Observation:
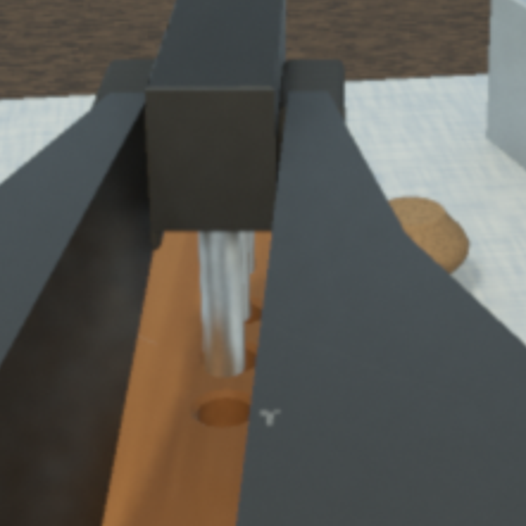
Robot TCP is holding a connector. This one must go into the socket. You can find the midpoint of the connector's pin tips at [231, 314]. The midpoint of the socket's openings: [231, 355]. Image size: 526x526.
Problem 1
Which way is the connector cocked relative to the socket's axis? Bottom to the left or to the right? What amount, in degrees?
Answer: 0 degrees
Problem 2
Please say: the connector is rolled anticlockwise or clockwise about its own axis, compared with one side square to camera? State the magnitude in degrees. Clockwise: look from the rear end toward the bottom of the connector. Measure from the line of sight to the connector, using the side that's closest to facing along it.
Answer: 4 degrees clockwise
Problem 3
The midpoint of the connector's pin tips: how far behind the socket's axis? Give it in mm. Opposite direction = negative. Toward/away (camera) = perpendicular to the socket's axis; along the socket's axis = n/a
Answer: -5
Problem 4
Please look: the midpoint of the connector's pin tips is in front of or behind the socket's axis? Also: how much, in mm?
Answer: 5 mm in front
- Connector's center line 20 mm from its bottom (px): [226, 163]
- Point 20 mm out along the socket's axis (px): [227, 213]
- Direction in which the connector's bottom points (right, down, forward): [0.01, 0.93, 0.37]
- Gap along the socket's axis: 9 mm
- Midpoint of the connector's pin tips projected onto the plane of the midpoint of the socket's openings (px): [233, 378]
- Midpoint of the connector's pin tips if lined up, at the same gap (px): [229, 293]
